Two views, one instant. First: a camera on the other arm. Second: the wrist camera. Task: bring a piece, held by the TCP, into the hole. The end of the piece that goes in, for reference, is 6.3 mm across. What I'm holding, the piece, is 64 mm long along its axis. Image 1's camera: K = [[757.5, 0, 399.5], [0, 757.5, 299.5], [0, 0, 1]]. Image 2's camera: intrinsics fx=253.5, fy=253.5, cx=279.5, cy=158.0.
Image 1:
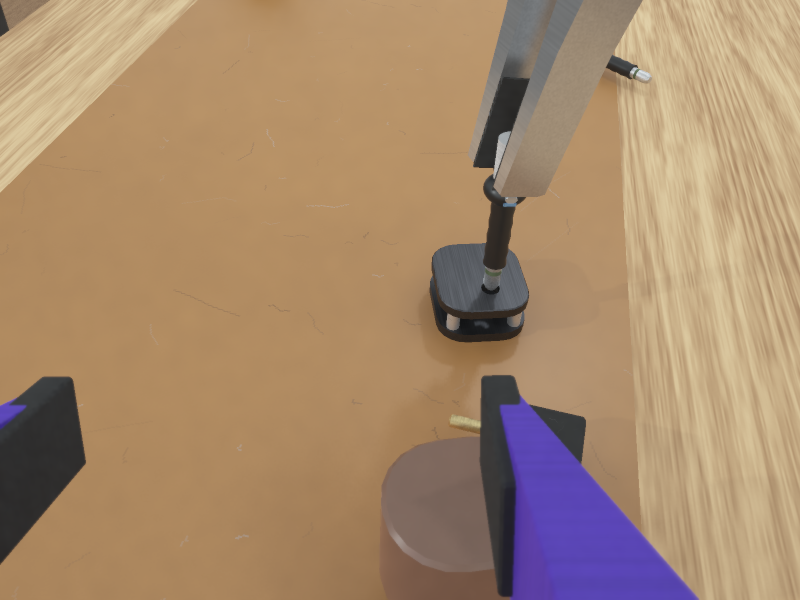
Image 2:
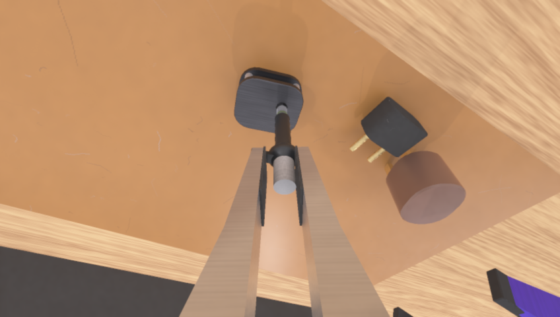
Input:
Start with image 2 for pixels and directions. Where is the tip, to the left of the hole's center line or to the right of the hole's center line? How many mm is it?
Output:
Right, 0.1 mm
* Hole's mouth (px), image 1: (490, 288)
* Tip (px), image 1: (490, 287)
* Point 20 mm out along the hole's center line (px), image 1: (496, 247)
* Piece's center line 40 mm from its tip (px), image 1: (503, 200)
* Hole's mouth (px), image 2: (281, 107)
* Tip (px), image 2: (281, 108)
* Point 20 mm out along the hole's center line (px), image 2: (282, 126)
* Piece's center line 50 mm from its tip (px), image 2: (283, 164)
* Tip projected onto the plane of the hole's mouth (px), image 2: (281, 107)
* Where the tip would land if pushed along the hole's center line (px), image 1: (490, 288)
